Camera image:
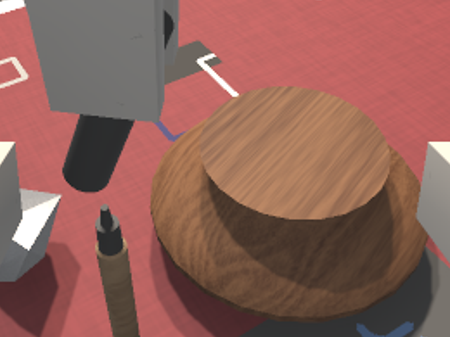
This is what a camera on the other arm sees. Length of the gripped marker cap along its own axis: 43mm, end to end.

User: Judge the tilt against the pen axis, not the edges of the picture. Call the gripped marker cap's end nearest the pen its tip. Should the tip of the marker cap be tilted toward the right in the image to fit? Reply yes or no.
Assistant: yes
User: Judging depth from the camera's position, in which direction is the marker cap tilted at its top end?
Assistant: Toward the camera's position
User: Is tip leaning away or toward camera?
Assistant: away
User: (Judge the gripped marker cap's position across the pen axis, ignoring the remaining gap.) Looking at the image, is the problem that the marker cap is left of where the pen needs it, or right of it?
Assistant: It's left of it.
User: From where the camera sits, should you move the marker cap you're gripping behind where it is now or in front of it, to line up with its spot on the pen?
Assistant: In front
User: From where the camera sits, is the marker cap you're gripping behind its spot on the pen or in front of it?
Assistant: Behind
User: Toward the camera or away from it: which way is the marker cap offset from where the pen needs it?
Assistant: Away
